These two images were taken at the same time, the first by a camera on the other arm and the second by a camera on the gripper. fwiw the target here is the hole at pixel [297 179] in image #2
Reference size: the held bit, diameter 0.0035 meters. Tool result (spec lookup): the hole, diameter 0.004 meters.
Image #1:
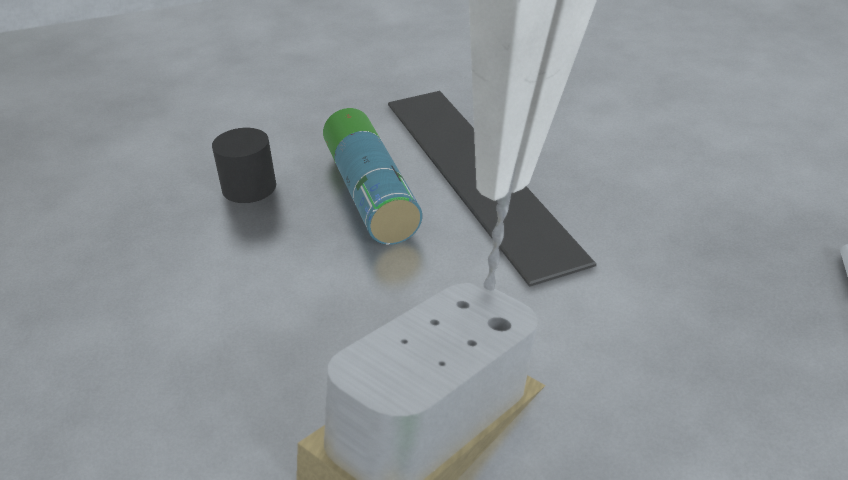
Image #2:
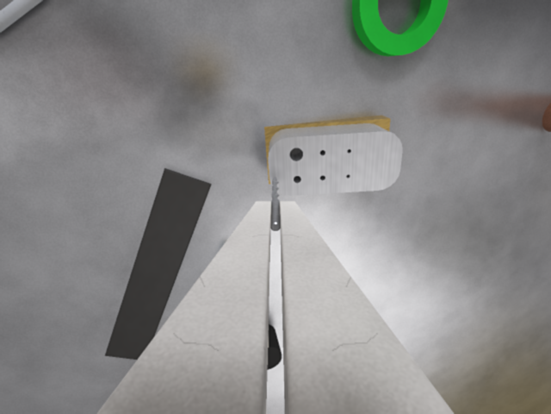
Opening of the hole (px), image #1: (462, 304)
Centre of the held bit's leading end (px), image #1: (488, 288)
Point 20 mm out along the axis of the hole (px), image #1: (471, 245)
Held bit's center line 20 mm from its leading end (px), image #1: (498, 230)
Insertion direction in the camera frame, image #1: [-0.10, 0.87, 0.49]
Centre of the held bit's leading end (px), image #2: (275, 179)
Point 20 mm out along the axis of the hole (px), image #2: (300, 193)
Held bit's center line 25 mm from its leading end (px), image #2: (275, 198)
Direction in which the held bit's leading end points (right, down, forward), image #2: [0.00, -0.40, 0.92]
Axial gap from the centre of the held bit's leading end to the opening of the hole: 0.001 m
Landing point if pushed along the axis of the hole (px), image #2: (275, 179)
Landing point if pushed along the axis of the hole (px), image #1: (488, 291)

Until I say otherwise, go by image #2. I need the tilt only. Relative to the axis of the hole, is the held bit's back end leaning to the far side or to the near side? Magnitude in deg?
Near side, 0.5°

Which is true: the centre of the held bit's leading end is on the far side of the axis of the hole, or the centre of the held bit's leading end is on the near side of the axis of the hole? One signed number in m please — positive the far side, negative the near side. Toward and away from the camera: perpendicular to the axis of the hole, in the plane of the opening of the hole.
-0.002

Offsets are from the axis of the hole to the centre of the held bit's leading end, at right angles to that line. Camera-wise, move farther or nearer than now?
Farther
